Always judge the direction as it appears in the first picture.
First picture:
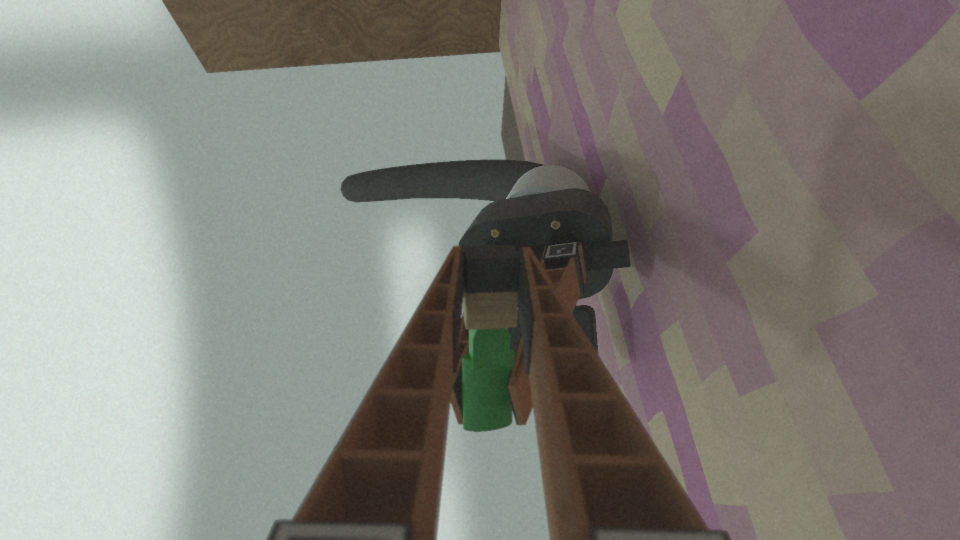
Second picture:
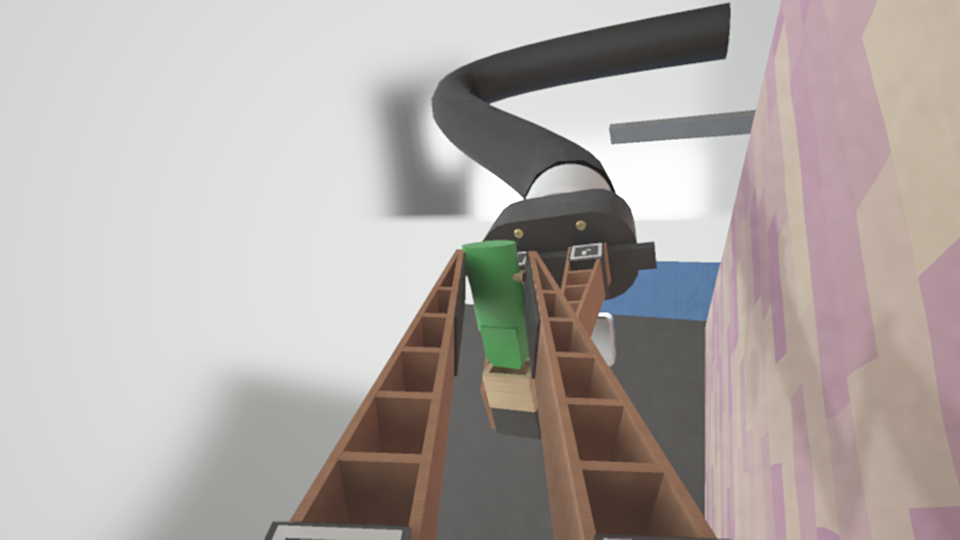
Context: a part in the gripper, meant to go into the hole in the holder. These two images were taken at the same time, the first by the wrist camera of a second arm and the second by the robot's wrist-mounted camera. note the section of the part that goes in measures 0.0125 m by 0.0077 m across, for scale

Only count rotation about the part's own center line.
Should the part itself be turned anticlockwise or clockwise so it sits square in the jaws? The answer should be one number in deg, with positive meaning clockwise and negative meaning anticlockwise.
27.6
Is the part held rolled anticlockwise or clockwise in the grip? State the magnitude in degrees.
Anticlockwise, 27.6°
